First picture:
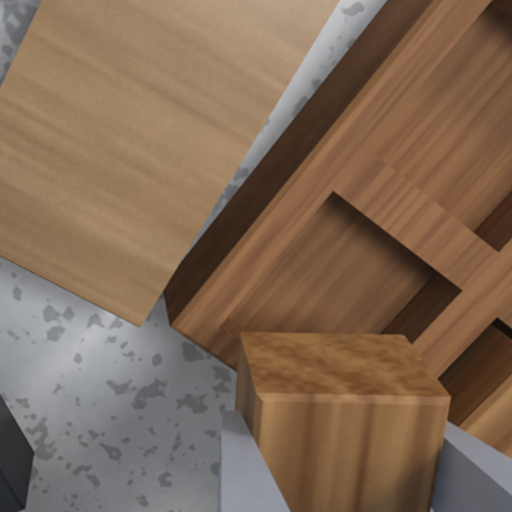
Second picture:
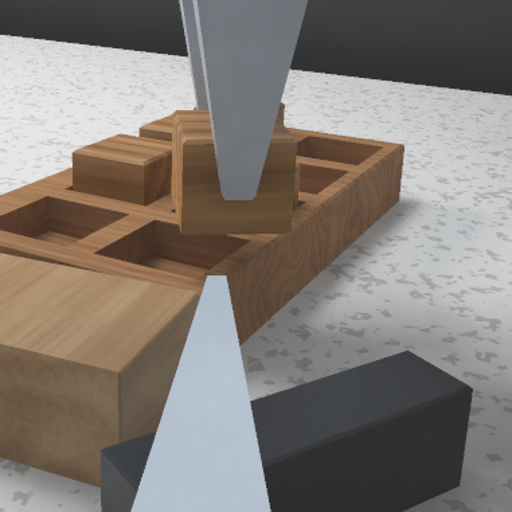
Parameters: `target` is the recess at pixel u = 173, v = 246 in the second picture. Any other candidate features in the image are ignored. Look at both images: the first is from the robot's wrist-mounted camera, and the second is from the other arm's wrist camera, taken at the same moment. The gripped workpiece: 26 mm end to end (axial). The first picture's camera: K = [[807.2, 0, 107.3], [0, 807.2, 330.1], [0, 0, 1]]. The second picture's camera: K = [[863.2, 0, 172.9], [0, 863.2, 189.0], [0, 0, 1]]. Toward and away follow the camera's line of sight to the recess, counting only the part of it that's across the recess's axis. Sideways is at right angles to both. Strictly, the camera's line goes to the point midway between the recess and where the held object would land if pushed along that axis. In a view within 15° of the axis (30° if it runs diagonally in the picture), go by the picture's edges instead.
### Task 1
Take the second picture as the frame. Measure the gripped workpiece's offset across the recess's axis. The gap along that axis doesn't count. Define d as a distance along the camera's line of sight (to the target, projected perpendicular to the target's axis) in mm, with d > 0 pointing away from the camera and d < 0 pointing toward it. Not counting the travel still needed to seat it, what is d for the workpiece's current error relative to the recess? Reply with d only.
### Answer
-5
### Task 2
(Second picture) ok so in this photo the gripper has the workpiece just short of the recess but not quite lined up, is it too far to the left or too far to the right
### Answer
too far to the right
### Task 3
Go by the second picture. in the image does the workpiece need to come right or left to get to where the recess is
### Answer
left
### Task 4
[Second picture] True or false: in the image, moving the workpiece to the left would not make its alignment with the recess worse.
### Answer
True
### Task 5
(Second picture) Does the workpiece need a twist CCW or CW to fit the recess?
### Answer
It needs a 36° twist CW.
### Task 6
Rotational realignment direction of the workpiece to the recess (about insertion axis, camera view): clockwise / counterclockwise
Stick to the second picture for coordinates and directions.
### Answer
clockwise
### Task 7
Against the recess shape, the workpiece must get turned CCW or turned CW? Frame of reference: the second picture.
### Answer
CW
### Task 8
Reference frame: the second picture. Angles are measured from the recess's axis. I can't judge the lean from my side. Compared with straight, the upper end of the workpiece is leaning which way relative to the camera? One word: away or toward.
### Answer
toward
